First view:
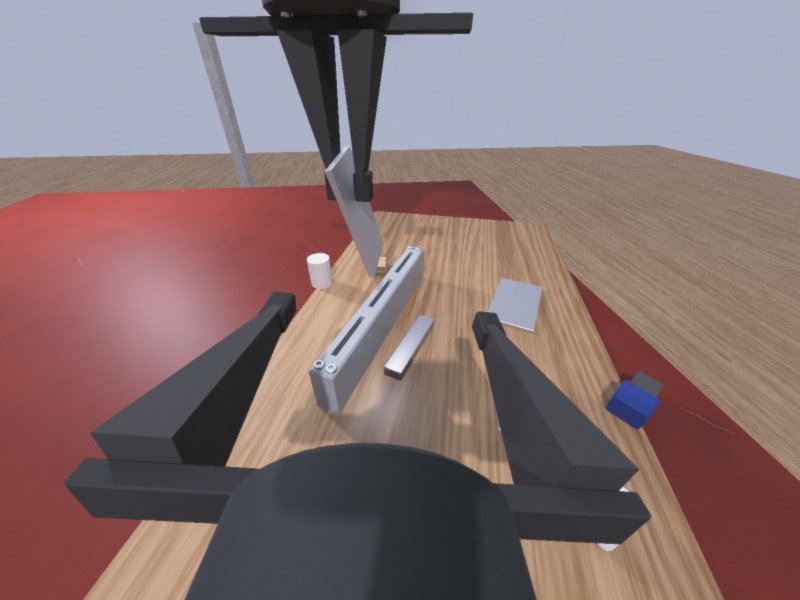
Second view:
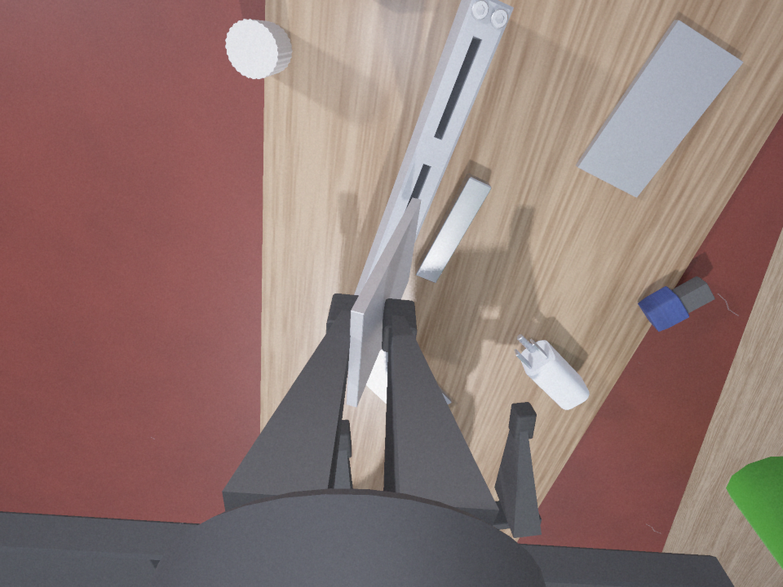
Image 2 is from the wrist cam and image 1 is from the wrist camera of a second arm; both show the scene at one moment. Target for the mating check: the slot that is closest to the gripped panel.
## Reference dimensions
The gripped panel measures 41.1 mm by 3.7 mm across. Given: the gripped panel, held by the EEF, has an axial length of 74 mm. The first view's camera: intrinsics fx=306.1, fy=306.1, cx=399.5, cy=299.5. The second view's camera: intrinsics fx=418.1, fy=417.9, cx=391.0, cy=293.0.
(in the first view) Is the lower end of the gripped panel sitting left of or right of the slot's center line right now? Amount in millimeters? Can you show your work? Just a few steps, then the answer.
Tip at (377, 260), slot at (381, 292)
Gap along the axis ≈ 32.4 mm
Pushed straight in, it lands at (378, 295)
Its miss has a component of 2.6 px left
Scale that way ≈ 1.24 px/mm
Offset = 2.6 / 1.24 = 2.1 mm
Answer: 2.1 mm left
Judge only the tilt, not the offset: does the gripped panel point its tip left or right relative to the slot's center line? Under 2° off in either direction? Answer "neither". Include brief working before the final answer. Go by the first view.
Tip at (377, 260)
50 mm back along its center line: (352, 196)
If it were straight, that would be at (373, 191)
The difference has a component of 21.2 px left
At about 1.57 px/mm, that's 21.2 / 1.57 = 13.5 mm
Its tail end leans asin(13.5 / 50) = 16° that way, so its tip points right
Answer: right
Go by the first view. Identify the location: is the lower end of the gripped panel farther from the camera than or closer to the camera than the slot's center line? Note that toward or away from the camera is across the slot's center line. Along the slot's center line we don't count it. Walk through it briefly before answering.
The first view: tip at (377, 260), slot at (381, 292)
The second view: tip at (410, 241), slot at (411, 205)
Let g be the gap along the axis, d the offset away from the first view's camera, and s the offset to the right in the first view
s ≈ -2.1 mm
In the first view it looks 23.9 mm out along the axis: 0.82 g + 0.57 d = 23.9
In the second view it looks 15.4 mm out along the axis: 0.34 g - 0.94 d + 0.03 s = 15.4
Solving: g = 32.4 mm, d = -4.7 mm
Answer: closer
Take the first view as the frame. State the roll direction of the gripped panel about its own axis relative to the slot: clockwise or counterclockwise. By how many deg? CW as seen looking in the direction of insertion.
13° counterclockwise
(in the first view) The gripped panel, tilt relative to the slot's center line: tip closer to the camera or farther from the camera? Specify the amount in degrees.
4° farther
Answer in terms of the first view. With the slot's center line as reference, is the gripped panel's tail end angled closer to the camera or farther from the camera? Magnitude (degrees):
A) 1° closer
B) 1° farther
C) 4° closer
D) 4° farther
C
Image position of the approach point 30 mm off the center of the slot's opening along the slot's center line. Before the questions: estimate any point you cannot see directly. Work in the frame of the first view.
(379, 259)
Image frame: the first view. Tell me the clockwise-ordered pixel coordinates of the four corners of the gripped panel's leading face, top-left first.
(379, 245), (384, 244), (374, 277), (369, 277)
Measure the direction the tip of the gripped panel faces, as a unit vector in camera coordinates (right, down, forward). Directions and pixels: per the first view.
[0.26, 0.72, 0.64]
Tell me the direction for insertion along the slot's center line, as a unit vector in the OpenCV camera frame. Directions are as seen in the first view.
[0.00, 0.81, 0.59]
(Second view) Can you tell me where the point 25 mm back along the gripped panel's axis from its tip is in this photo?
(395, 273)
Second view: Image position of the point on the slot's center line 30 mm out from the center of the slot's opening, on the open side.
(414, 229)
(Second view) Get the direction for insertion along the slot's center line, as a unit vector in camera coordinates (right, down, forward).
[0.00, -0.53, 0.85]
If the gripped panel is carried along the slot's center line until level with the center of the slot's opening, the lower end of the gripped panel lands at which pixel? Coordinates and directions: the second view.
(408, 214)
